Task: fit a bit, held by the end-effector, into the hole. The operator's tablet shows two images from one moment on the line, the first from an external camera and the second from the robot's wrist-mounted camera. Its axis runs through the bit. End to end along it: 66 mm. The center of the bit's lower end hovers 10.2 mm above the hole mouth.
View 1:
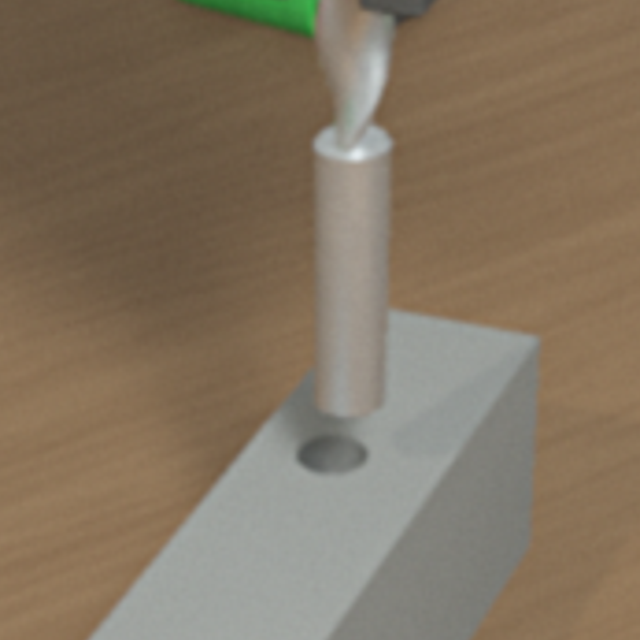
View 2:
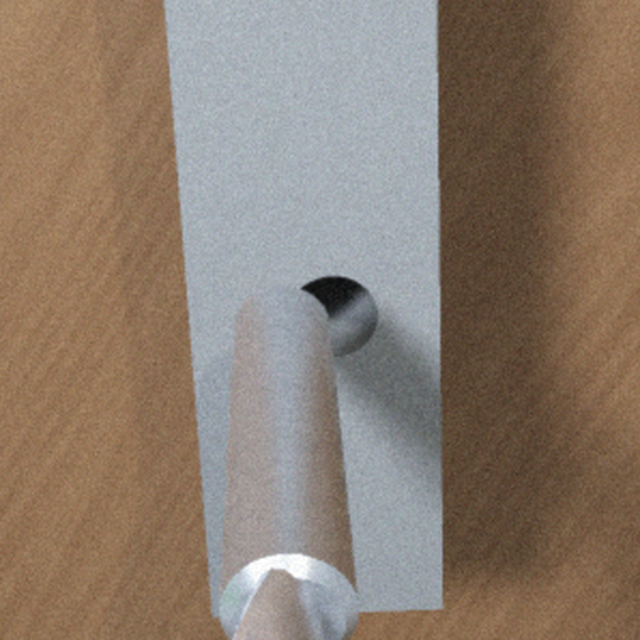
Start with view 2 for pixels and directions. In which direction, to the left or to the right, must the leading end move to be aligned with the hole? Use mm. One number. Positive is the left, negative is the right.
-4
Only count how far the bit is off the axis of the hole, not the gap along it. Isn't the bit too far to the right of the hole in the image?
No
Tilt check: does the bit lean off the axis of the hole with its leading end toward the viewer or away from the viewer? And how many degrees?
2 deg toward
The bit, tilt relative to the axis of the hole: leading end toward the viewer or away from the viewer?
Toward
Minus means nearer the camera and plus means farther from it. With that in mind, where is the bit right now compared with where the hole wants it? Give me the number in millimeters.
-5 mm
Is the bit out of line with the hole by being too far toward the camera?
Yes
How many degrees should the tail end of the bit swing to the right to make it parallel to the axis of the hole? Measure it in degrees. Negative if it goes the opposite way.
0
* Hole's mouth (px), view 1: (332, 455)
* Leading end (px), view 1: (349, 405)
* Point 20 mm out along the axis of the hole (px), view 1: (330, 291)
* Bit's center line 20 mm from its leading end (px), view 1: (351, 227)
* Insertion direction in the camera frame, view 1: [0.07, 0.76, 0.64]
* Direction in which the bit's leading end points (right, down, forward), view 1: [0.05, 0.78, 0.62]
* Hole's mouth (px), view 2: (333, 316)
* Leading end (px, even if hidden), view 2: (281, 324)
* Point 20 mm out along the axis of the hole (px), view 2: (348, 456)
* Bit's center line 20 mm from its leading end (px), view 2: (286, 499)
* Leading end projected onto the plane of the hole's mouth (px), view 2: (280, 264)
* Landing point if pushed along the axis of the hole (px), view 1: (350, 487)
